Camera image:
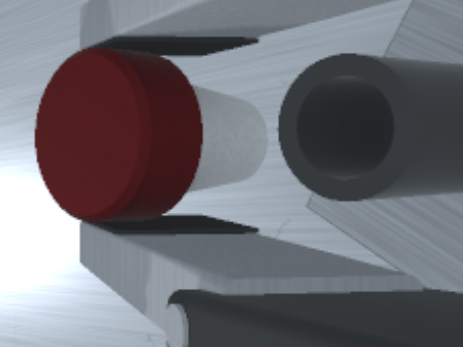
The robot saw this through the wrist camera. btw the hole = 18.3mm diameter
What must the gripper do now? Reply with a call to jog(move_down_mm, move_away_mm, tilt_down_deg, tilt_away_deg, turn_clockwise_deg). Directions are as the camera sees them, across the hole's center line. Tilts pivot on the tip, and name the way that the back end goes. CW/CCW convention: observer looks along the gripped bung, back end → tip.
jog(-2.2, -1.2, 2, -2, 0)
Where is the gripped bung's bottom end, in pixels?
[232, 140]
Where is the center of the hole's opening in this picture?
[342, 127]
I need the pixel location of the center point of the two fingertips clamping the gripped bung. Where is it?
[141, 135]
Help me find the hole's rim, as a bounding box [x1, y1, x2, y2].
[296, 75, 393, 179]
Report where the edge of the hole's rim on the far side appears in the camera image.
[296, 127]
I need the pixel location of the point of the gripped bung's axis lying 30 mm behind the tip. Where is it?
[86, 134]
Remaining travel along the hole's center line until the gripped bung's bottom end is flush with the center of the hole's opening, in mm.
28.7 mm
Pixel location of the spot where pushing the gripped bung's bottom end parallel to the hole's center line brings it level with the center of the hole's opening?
[336, 139]
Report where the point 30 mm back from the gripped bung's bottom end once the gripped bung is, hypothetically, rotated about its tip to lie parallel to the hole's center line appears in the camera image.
[91, 141]
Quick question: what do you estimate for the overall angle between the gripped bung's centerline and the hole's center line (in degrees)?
3 degrees
